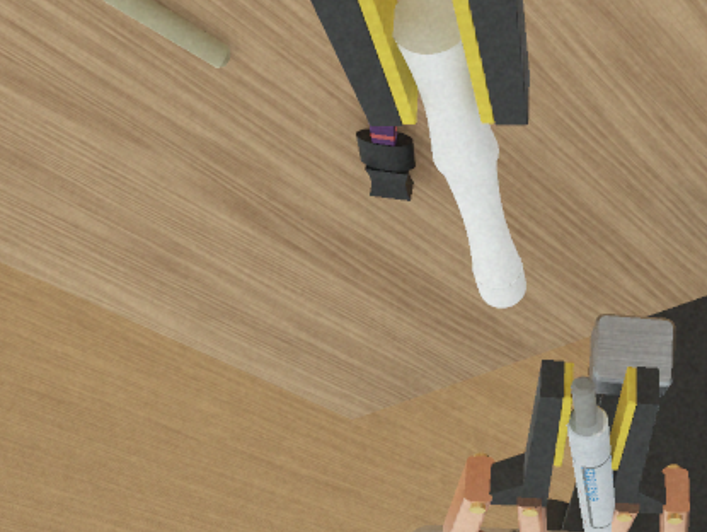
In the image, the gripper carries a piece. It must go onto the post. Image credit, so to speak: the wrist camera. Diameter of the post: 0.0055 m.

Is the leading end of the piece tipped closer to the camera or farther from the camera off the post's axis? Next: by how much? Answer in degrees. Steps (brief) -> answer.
If it were straight, the piece would be seen about 39° from end-on
It's seen about 28° from end-on
Its back end leans 39 - 28 = 11° closer to the camera, so its leading end points farther from the camera
Answer: farther, 11°
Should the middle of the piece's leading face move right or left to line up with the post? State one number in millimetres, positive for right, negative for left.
+14.3
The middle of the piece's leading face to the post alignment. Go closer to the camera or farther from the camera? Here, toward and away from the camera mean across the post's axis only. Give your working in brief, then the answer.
Leading end at [502, 286], post at [582, 383]
Gap along the axis ≈ 8.4 mm
Pushed straight on, it lands at [507, 308]
Its miss has a component of 86.8 px farther from the camera
Scale that way ≈ 3.47 px/mm
Offset = 86.8 / 3.47 = 25.0 mm
Answer: closer
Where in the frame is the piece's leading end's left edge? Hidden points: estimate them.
[479, 291]
